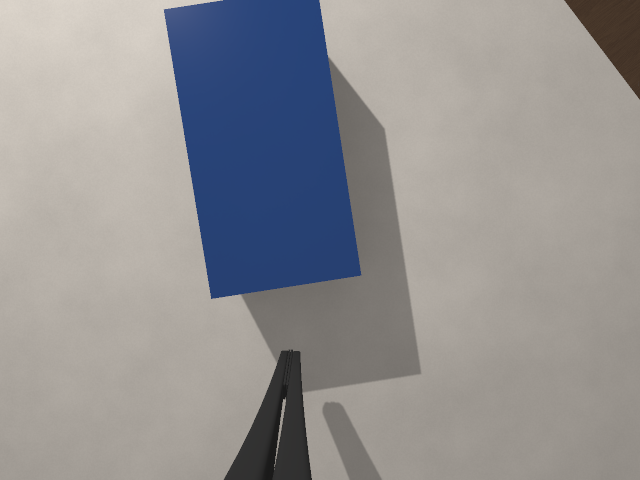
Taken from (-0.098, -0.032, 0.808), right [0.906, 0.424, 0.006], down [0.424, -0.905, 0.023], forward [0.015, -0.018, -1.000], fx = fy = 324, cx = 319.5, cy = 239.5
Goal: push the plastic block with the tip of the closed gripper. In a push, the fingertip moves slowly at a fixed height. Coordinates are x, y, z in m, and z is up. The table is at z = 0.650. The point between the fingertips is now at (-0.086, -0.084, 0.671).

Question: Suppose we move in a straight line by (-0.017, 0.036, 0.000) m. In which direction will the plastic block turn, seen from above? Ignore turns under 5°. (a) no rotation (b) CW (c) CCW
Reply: a

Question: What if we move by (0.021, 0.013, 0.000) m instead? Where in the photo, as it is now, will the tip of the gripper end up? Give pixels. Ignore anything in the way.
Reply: (349, 349)

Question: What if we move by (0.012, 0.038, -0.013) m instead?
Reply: (350, 282)

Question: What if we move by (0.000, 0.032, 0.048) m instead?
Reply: (325, 319)
